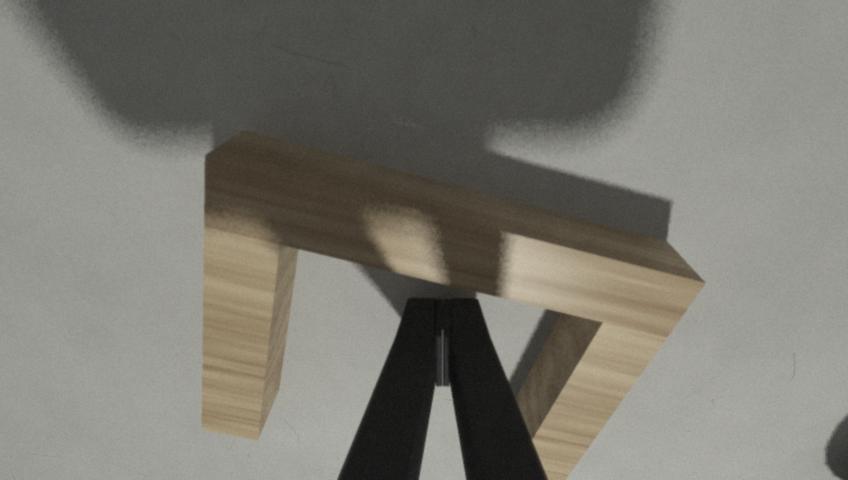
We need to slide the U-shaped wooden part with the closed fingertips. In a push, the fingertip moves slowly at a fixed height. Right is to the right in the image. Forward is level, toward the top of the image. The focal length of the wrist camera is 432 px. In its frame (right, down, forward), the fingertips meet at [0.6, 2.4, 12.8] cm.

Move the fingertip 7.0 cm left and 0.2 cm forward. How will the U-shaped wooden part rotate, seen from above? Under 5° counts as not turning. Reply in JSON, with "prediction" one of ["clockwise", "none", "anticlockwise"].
{"prediction": "none"}
